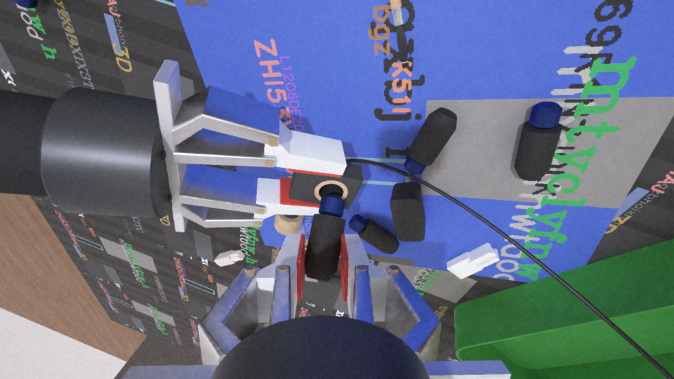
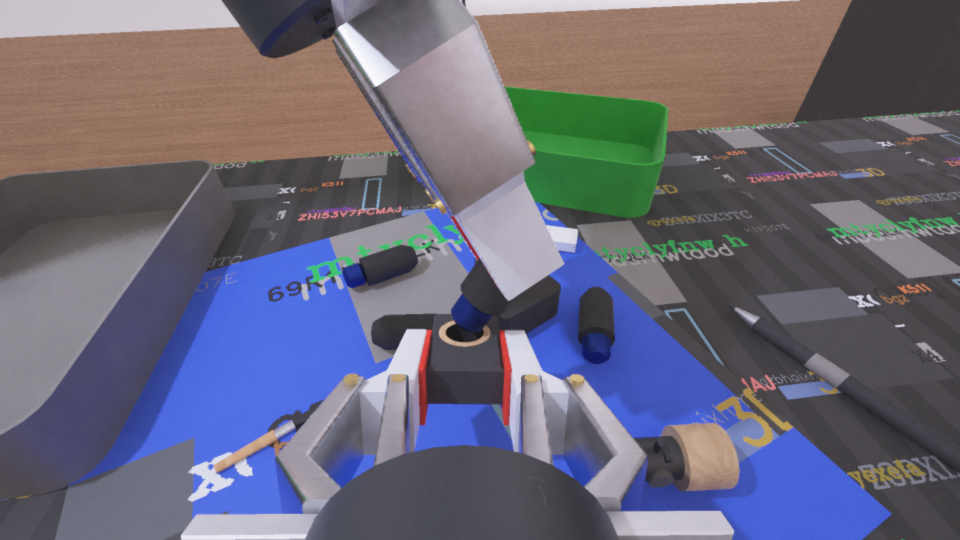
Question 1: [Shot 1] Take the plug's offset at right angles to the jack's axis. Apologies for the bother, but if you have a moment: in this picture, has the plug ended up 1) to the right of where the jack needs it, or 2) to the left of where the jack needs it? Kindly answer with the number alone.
1
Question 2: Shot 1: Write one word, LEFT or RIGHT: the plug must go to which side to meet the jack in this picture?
LEFT
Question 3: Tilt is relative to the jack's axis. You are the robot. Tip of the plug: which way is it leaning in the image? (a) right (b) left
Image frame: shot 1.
a
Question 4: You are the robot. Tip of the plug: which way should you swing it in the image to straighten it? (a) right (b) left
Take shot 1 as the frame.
b
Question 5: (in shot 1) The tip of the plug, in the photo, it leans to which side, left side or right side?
right
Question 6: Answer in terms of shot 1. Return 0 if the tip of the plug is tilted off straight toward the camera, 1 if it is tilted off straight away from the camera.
0
